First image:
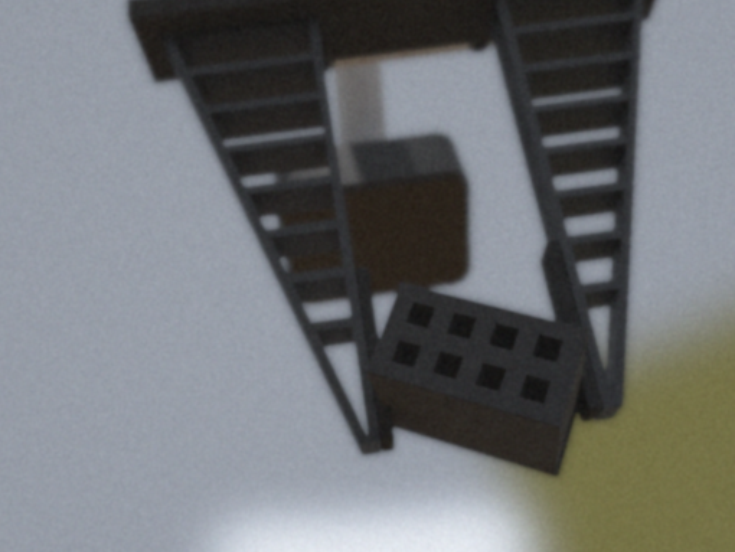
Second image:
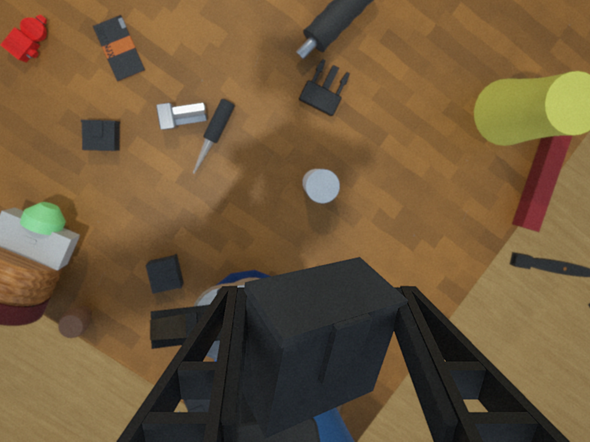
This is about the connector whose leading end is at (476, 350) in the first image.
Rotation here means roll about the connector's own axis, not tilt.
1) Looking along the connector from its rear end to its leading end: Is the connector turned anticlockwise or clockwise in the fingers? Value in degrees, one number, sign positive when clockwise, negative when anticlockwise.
-28

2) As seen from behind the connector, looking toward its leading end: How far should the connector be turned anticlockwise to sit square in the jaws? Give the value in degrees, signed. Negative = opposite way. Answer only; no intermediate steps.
-28
